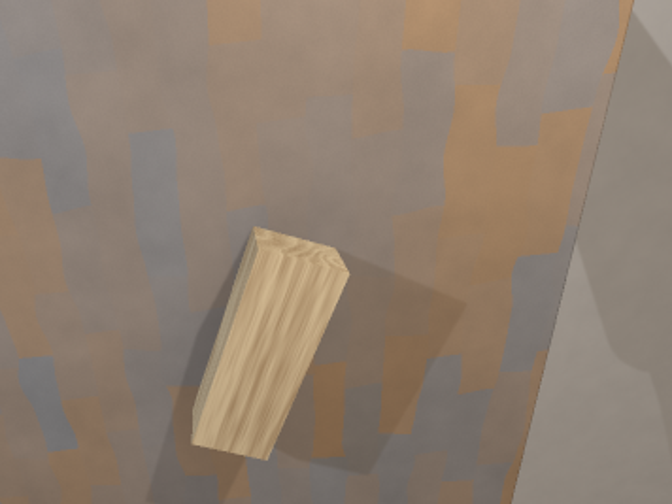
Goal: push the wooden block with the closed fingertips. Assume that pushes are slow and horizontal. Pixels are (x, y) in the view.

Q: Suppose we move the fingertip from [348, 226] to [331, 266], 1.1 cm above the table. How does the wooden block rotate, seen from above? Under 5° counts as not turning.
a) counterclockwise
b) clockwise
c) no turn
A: c
